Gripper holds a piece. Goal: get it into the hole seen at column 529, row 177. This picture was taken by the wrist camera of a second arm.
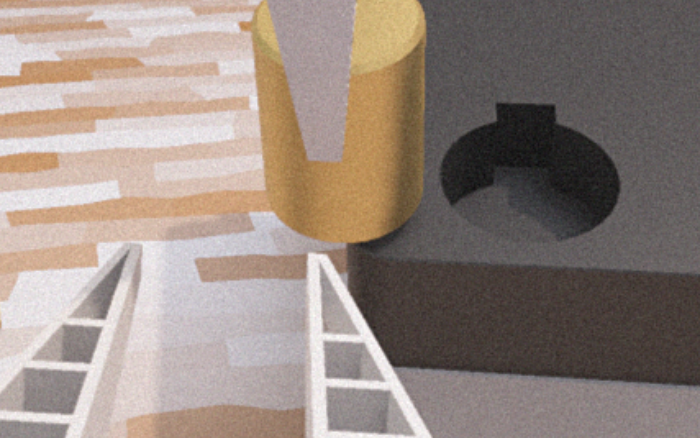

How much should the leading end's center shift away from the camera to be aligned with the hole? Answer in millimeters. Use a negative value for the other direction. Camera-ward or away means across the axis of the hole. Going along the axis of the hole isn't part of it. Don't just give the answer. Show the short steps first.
Leading end at x=344, y=189, hole at x=529, y=177
Gap along the axis ≈ 2.5 mm
Pushed straight in, it lands at x=344, y=198
Its miss has a component of 27.6 px closer to the camera
Scale that way ≈ 3.48 px/mm
Offset = 27.6 / 3.48 = 7.9 mm
Final answer: +7.9

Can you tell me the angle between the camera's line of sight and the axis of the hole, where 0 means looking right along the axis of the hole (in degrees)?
46

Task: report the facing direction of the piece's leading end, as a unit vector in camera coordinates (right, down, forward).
[0.07, 0.79, 0.61]

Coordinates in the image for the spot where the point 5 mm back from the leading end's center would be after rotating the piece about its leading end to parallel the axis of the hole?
x=343, y=171

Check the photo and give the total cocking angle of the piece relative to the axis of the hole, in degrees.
0
